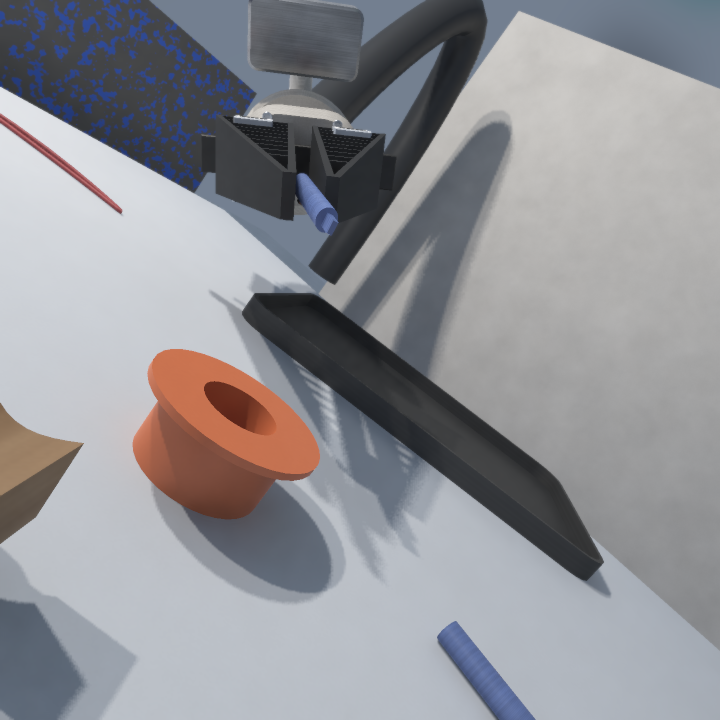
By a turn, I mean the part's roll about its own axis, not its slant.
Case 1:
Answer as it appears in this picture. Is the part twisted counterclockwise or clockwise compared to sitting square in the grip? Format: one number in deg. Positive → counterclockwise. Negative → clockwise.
-23
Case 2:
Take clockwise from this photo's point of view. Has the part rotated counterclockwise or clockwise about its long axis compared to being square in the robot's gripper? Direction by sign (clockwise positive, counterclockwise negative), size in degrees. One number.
23
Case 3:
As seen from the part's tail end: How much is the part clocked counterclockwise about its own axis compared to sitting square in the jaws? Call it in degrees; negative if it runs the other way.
23
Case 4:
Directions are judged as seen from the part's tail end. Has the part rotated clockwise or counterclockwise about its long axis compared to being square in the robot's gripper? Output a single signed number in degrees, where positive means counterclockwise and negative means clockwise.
23
